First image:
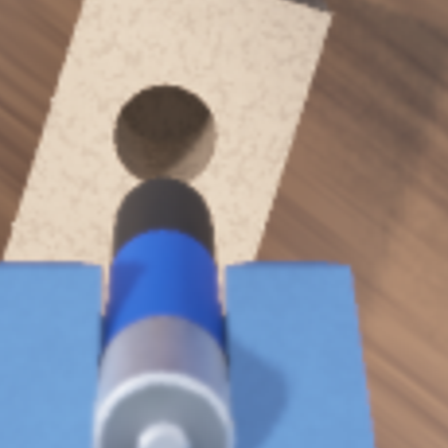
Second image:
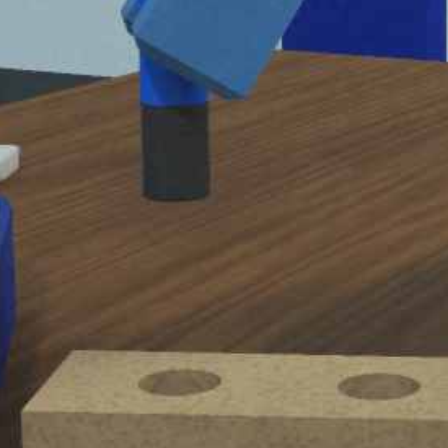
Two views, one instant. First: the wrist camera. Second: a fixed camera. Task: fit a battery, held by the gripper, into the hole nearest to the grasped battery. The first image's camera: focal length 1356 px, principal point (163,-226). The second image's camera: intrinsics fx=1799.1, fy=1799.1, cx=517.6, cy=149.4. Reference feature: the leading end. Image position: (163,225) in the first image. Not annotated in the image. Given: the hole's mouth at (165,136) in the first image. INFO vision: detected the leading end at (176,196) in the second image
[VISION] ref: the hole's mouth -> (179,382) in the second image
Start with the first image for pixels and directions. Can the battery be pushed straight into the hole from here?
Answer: Yes. It's lined up and straight, so push it straight in.
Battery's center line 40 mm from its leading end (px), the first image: (163,418)
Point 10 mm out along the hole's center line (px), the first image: (165,161)
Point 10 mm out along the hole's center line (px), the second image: (178,322)
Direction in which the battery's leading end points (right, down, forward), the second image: [-0.02, 0.98, 0.20]
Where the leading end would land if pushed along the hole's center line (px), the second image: (180,382)
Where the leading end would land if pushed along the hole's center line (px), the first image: (163,137)

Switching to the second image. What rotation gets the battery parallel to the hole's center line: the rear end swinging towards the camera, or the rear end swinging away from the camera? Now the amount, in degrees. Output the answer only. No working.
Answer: 0.0°
